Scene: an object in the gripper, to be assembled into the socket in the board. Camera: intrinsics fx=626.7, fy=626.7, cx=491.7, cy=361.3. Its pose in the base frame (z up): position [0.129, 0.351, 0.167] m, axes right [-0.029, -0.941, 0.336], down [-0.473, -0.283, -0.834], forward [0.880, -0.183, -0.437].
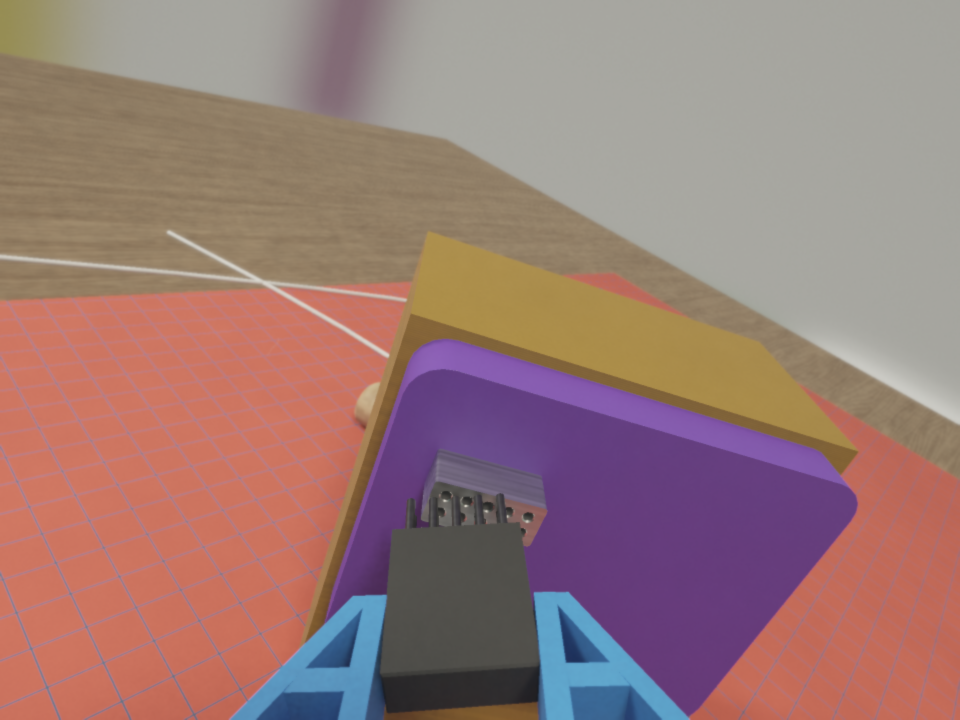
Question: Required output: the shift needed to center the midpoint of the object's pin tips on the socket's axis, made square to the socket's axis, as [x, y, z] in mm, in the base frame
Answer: [0.0, -5.0, -0.7]
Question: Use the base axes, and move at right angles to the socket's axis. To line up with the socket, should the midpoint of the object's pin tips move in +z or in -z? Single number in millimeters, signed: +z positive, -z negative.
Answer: -0.7
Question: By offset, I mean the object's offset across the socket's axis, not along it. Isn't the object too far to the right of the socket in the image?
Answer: No
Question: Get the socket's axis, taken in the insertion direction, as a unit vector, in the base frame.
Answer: [1.00, 0.00, 0.00]
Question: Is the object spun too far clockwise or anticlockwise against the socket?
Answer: anticlockwise
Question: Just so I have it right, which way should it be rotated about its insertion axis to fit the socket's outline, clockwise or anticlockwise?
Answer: Clockwise
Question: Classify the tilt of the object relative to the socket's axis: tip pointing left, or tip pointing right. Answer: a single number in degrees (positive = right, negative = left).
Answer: -3
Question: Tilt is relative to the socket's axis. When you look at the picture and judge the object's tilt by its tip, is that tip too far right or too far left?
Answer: The tip is too far left.
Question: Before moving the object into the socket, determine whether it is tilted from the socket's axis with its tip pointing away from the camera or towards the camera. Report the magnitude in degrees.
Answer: Towards, 3°
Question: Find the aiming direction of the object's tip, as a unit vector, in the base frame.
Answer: [1.00, 0.06, 0.04]
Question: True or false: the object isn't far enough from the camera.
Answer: True
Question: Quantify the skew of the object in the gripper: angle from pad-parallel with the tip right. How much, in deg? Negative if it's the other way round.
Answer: -3
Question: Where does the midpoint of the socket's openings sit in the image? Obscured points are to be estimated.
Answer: (484, 514)
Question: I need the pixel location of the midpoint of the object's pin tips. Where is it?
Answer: (456, 506)
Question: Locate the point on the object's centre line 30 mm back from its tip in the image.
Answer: (462, 689)
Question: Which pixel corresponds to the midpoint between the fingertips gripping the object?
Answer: (461, 615)
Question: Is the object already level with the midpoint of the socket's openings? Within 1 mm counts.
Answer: Yes
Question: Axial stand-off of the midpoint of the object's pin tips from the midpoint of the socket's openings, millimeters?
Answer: 0.6 mm
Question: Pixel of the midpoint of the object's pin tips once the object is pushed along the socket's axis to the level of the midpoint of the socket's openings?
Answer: (456, 504)
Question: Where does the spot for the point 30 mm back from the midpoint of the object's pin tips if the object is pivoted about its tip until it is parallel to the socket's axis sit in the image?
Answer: (450, 680)
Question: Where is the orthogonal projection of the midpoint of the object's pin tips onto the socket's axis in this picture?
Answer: (484, 517)
